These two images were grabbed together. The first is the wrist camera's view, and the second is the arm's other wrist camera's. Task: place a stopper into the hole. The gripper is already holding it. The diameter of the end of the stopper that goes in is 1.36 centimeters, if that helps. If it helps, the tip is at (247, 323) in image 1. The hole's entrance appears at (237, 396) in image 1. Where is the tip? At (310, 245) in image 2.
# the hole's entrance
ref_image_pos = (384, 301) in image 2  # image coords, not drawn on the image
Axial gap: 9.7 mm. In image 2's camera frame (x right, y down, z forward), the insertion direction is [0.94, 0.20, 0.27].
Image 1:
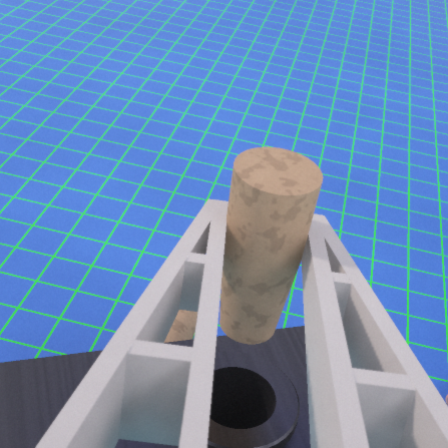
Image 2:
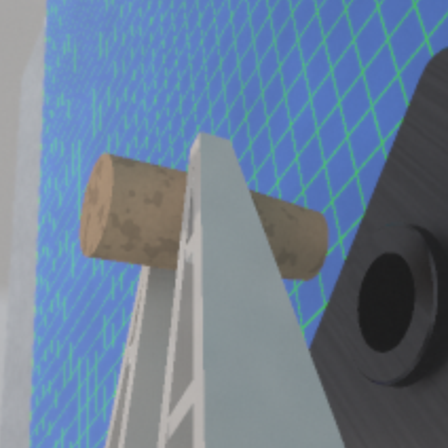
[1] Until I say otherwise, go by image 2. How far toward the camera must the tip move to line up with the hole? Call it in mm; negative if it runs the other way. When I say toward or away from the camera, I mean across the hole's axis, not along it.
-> 5.9

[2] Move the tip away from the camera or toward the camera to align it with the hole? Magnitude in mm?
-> 5.9 mm toward

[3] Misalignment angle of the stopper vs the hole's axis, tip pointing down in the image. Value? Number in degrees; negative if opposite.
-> 0

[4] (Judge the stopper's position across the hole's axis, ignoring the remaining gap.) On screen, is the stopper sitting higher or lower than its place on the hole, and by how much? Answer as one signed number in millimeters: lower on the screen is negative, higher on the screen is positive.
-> +6.0 mm

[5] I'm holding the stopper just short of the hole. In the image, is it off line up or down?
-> up

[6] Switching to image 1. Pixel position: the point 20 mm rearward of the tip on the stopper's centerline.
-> (265, 235)

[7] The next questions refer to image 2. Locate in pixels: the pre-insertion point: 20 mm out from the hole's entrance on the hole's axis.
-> (257, 279)

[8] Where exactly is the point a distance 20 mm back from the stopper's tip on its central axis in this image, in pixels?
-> (184, 221)

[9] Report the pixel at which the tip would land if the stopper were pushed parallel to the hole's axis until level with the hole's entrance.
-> (369, 256)

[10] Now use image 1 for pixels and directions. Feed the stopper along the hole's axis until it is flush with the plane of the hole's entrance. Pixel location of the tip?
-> (239, 362)

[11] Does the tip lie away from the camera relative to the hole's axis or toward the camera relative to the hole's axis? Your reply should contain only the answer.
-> Away

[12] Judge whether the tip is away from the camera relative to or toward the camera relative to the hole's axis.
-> Away
